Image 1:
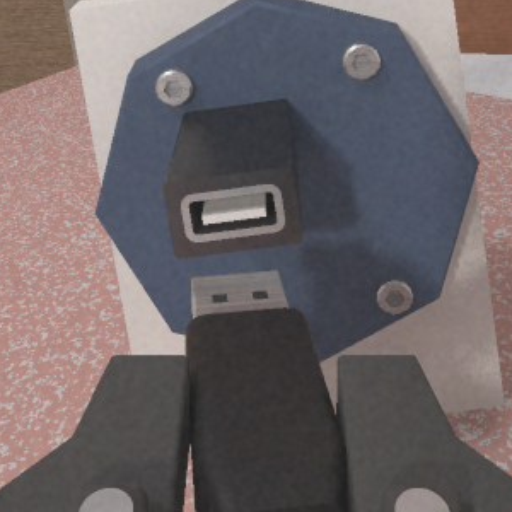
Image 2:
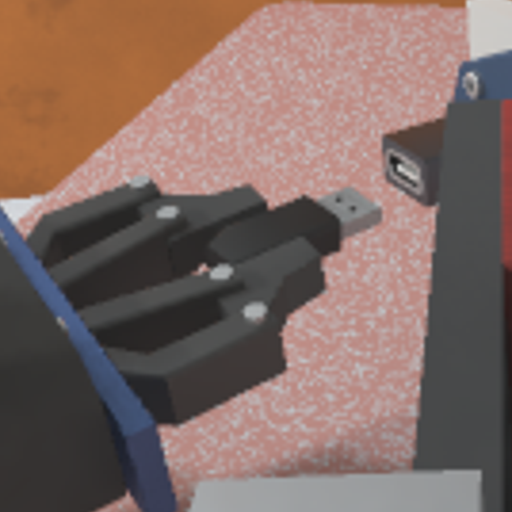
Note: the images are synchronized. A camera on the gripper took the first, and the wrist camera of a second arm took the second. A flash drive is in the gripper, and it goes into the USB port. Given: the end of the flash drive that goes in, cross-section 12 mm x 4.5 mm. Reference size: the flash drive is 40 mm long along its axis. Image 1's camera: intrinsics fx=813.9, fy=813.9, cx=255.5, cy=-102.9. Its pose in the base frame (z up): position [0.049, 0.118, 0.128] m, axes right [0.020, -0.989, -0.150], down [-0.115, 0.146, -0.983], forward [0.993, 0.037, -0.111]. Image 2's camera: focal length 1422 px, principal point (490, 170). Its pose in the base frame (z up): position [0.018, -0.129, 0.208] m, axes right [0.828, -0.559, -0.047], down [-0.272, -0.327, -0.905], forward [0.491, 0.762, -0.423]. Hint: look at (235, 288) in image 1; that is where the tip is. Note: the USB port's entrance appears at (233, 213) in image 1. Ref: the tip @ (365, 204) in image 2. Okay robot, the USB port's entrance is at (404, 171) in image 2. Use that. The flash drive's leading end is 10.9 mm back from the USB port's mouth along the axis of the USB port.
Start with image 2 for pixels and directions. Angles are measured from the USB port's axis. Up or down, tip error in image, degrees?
Up 4°
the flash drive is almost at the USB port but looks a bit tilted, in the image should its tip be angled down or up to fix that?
its tip should be angled down.
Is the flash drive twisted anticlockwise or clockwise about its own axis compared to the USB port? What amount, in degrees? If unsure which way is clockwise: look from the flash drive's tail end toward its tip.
8° clockwise
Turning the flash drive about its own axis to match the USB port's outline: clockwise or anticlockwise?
Anticlockwise
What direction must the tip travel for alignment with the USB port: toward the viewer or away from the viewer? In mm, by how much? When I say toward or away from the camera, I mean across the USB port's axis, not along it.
2.4 mm toward
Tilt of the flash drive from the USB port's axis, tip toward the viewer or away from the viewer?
Away
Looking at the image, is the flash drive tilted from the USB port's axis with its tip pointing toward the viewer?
No
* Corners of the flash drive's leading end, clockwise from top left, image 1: (191, 276), (278, 269), (278, 300), (191, 307)
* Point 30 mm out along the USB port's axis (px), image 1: (220, 346)
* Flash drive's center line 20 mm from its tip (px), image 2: (294, 234)
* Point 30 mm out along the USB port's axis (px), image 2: (288, 207)
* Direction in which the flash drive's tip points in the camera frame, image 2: [0.73, -0.32, 0.60]
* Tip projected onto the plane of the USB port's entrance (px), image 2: (406, 191)
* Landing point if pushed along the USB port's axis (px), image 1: (238, 245)
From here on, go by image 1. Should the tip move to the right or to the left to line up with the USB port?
Left
